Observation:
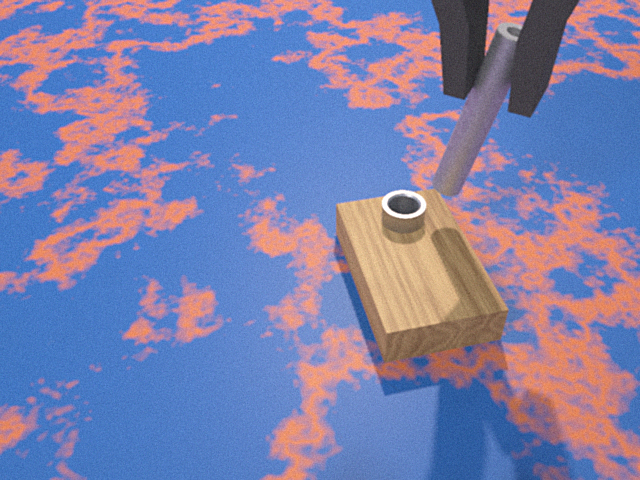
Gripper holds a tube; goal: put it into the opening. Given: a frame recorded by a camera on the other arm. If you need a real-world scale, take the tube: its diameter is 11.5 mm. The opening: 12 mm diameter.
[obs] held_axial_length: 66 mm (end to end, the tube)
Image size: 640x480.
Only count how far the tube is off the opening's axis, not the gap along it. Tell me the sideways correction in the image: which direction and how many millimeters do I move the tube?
Left, 15 mm
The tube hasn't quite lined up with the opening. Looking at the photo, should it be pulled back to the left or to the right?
It should be pulled back to the left.
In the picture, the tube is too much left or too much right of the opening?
Too much right
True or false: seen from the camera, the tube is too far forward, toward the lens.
False
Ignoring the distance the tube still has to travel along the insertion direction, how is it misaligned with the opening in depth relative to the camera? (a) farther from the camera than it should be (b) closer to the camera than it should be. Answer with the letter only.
a
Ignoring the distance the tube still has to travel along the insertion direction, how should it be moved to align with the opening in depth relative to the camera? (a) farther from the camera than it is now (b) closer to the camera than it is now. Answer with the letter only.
b
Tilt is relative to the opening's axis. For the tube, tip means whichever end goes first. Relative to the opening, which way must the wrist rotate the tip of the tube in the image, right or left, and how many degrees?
Right, 12.5 degrees
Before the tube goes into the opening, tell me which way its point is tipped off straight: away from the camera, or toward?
Away
